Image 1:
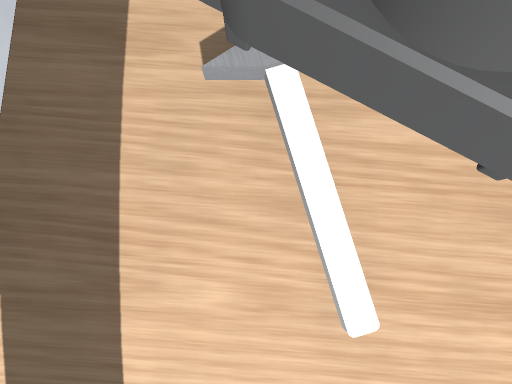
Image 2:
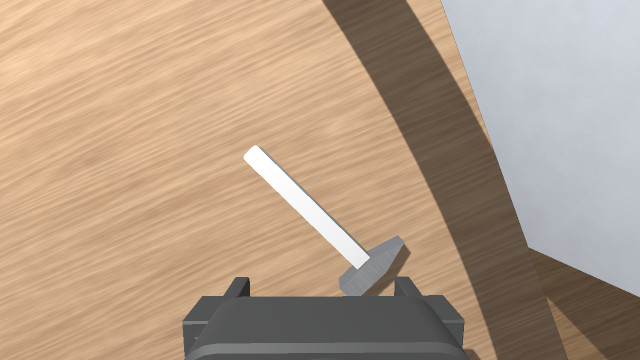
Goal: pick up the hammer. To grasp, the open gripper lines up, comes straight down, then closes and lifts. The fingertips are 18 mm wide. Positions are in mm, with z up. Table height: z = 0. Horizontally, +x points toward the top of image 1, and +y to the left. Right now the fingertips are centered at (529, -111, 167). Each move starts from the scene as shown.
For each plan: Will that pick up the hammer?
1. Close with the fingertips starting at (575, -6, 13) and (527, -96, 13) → No
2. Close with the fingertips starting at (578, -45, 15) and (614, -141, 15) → Yes
